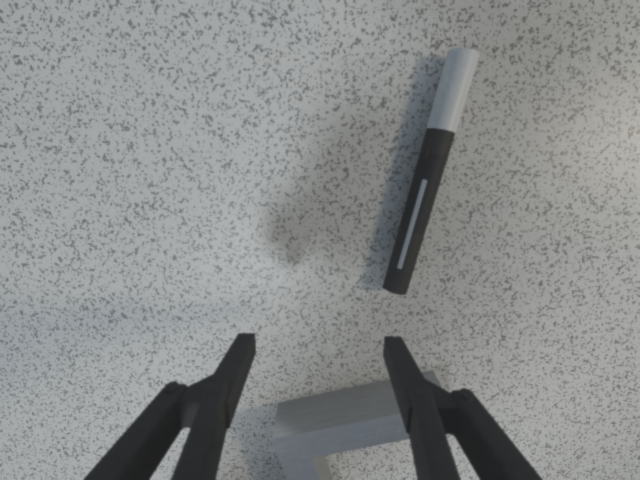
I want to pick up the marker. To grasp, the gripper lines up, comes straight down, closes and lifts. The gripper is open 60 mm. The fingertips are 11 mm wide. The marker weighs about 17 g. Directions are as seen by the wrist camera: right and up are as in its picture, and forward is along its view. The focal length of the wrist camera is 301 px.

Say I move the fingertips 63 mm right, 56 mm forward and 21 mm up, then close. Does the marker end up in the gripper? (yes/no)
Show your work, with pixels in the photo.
Open fingertips: [370, 282] and [462, 284]
Their height above the table: 7 mm
Way in: clear.
The fingers overlap it by 9 mm from their tips.
Width at the pads: 16 mm
Once gripped, the pads press on it head-on.
Weight: about 17 g
Center of mass: [425, 182], 67 mm horizontally from the middle of where it's gripped
The pads can hold that.
Answer: yes
